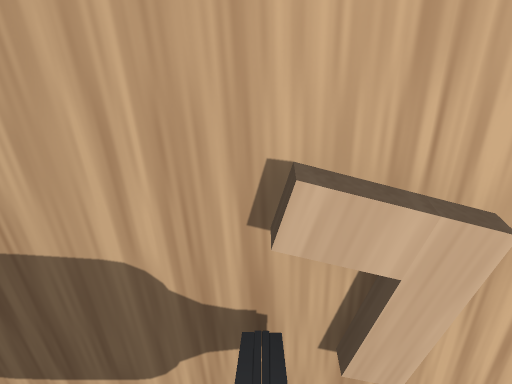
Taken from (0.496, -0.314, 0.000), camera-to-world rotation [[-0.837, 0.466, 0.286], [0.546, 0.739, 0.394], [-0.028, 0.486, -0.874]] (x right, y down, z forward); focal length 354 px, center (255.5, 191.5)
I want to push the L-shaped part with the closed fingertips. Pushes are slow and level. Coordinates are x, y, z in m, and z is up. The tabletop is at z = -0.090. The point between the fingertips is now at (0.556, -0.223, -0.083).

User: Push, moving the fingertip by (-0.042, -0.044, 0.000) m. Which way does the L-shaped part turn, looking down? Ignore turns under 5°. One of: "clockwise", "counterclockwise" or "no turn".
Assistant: clockwise
